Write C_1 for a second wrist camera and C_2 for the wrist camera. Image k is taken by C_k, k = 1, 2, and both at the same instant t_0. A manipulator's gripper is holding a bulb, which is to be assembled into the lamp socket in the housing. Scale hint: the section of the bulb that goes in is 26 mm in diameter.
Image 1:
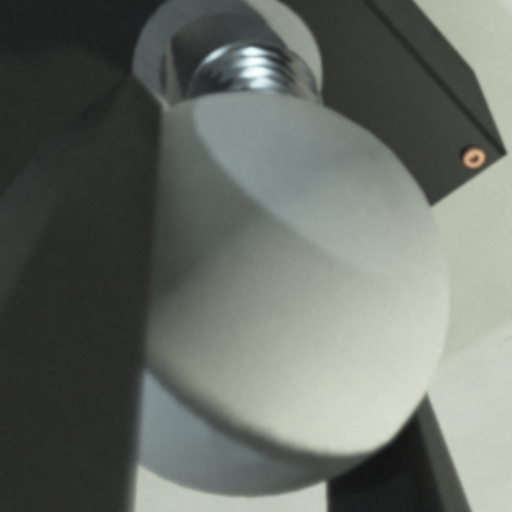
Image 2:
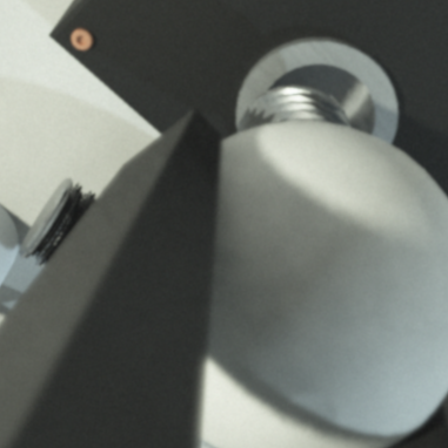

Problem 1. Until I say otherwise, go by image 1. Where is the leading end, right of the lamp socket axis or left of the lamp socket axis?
right
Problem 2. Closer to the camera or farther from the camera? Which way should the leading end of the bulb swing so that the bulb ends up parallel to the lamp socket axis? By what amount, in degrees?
0°
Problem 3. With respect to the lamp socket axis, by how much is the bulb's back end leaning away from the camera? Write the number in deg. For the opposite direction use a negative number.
0
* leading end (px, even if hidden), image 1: (253, 99)
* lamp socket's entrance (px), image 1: (227, 77)
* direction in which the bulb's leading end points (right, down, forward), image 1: [0.01, -0.58, 0.82]
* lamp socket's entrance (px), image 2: (317, 119)
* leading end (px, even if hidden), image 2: (294, 136)
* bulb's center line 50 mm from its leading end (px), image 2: (301, 263)
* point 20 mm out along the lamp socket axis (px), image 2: (321, 159)
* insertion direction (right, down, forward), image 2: [-0.03, -0.55, 0.84]
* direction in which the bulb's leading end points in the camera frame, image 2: [-0.03, -0.55, 0.84]
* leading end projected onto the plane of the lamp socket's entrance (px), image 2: (294, 119)
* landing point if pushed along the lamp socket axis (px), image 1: (254, 78)
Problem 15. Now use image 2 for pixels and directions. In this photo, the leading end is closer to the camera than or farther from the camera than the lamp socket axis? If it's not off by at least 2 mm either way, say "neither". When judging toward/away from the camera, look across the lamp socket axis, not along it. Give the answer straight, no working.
neither
